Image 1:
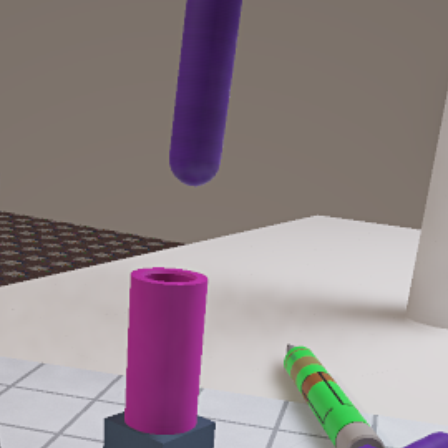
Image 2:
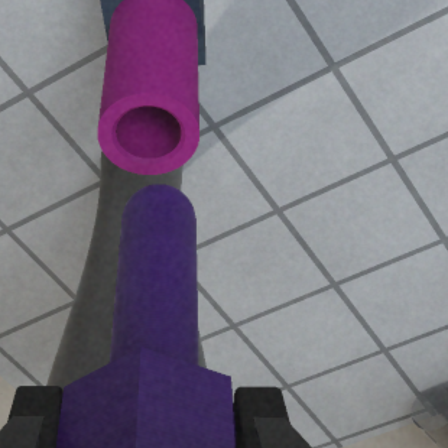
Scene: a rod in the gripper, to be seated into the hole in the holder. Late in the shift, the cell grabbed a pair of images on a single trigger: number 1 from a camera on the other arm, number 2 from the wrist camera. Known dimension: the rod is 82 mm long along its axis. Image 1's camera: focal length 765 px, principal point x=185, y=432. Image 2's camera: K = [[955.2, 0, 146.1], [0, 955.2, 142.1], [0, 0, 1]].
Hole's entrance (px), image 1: x=169, y=275
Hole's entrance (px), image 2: x=148, y=135
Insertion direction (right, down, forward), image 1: [-0.07, 0.91, 0.40]

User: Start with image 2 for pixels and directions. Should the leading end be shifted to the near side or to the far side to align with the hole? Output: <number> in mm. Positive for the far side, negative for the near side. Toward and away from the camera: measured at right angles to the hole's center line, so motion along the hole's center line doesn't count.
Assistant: 3

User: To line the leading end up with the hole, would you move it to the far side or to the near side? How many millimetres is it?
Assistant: Far side, 3 mm
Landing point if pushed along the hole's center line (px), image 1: x=185, y=276
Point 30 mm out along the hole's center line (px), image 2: x=143, y=231

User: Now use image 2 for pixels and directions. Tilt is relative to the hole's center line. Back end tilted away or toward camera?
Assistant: toward

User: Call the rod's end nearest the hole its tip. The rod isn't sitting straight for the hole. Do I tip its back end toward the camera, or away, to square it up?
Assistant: Away
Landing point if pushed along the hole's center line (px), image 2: x=162, y=122
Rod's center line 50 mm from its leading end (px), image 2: x=152, y=402

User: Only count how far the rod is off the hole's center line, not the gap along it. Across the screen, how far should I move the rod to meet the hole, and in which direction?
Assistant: 3 mm to the left

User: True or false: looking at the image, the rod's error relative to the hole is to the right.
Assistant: True
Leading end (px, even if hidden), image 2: x=159, y=199
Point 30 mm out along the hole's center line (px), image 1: x=176, y=163
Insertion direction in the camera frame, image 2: [0.03, -0.61, 0.79]
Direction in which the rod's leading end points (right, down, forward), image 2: [0.03, -0.55, 0.84]
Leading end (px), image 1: x=191, y=185
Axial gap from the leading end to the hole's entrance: 25 mm
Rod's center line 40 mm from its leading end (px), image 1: x=212, y=19

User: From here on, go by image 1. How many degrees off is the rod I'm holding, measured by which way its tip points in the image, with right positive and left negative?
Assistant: -3.2°

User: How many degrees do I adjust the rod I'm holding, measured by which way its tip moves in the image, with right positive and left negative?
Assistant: 3.2°
